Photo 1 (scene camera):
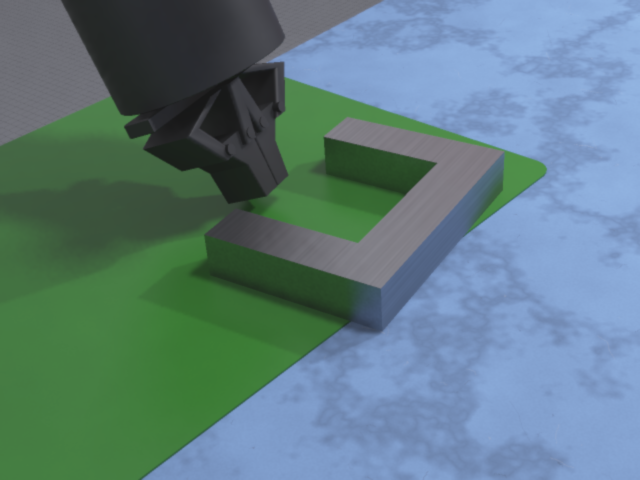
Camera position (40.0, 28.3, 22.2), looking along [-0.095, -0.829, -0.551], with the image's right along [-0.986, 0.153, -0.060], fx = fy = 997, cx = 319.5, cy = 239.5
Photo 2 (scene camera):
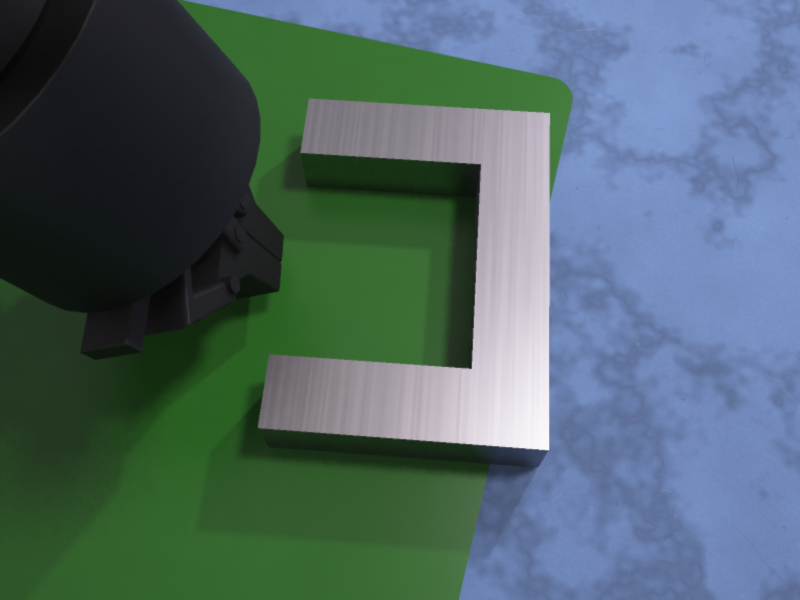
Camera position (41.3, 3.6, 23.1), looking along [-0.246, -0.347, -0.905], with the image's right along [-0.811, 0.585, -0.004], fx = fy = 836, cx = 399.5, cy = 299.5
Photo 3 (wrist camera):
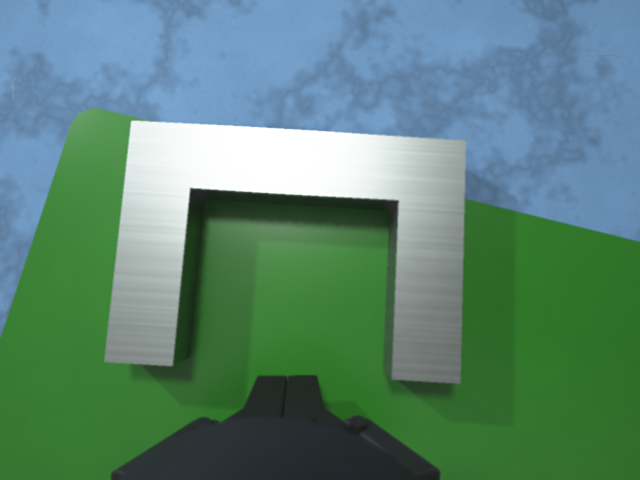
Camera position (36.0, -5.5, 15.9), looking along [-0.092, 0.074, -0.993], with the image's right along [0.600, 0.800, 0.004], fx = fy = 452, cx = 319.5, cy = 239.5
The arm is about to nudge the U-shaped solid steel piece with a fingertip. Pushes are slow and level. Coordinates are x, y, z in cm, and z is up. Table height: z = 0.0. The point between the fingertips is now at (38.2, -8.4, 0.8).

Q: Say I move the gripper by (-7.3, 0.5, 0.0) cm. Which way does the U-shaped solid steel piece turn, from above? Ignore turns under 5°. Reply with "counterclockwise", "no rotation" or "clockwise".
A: clockwise

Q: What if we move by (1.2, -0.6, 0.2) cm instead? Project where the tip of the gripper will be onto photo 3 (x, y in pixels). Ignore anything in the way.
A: (294, 448)
